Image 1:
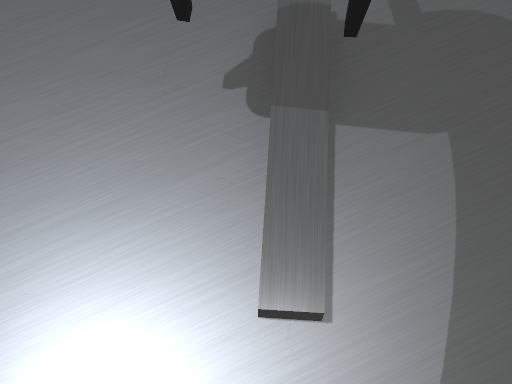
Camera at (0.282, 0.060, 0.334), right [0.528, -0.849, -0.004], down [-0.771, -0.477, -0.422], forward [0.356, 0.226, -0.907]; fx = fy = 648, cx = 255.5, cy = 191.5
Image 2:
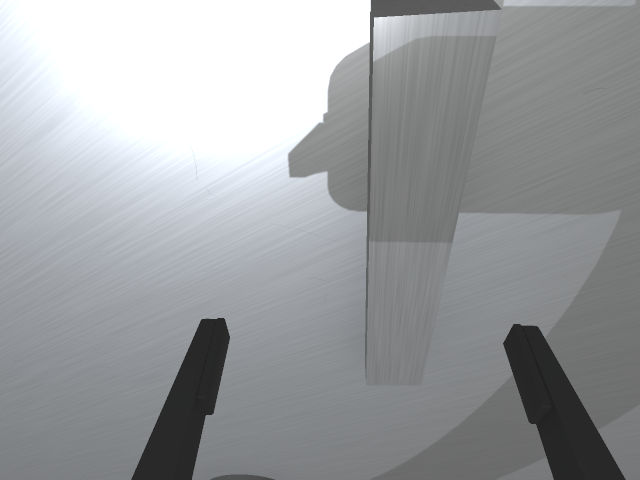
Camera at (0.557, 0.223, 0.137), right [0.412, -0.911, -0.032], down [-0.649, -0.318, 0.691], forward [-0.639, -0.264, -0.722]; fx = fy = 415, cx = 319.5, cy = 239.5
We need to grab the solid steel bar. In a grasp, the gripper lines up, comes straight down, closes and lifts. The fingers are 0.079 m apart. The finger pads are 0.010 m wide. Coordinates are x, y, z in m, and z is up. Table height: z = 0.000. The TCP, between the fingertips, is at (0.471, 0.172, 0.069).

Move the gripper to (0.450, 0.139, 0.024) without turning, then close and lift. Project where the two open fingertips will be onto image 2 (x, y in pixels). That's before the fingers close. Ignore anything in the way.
(311, 282) and (502, 286)

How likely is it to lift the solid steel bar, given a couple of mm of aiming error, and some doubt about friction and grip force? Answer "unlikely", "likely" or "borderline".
unlikely

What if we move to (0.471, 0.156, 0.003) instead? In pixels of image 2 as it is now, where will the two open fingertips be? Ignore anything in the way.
(295, 201) and (490, 204)

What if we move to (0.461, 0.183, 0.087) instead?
(164, 392) and (467, 400)

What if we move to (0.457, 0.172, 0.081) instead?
(207, 385) and (486, 393)
